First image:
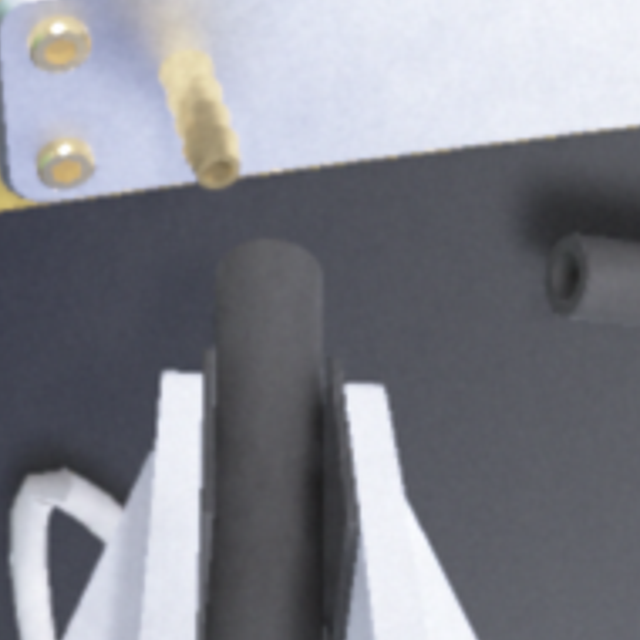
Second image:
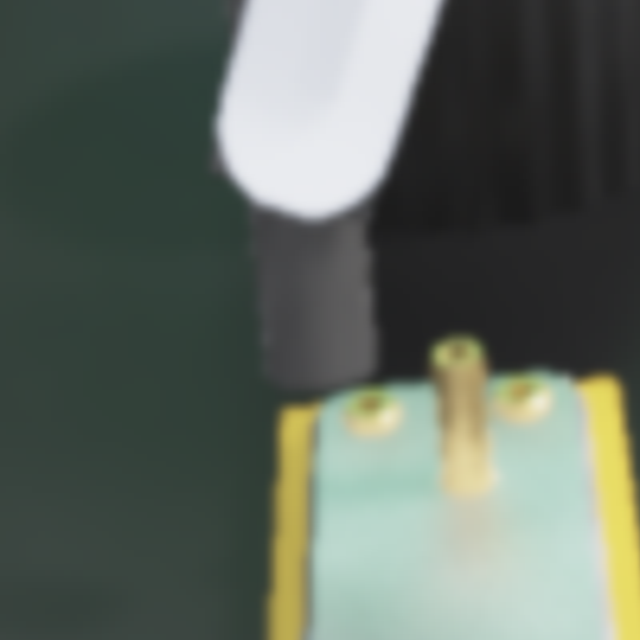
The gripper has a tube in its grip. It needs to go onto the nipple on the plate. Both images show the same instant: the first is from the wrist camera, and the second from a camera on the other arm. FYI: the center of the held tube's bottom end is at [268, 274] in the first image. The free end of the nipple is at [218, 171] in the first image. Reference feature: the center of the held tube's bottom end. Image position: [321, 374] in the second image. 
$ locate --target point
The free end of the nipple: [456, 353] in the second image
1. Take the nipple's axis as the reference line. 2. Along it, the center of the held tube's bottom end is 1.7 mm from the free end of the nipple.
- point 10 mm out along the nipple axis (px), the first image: [248, 264]
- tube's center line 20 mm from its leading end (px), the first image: [265, 470]
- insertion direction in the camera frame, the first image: [-0.15, -0.75, 0.64]
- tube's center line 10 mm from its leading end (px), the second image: [309, 245]
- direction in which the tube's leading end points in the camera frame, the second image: [0.10, 0.86, 0.50]
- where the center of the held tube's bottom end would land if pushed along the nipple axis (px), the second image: [324, 393]
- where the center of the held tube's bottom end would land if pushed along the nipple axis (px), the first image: [263, 258]
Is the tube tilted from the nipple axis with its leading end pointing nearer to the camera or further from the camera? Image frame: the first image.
further
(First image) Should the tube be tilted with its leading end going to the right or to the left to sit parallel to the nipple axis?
left
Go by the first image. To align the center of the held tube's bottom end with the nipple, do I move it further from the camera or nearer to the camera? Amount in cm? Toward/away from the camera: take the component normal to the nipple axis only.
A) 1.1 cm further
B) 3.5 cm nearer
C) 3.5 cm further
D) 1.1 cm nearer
D
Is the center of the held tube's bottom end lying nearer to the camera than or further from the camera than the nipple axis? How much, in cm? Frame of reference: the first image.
1.1 cm further
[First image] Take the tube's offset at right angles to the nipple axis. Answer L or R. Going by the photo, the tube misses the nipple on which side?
R
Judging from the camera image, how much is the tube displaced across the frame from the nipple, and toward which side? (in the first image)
1 mm toward the right
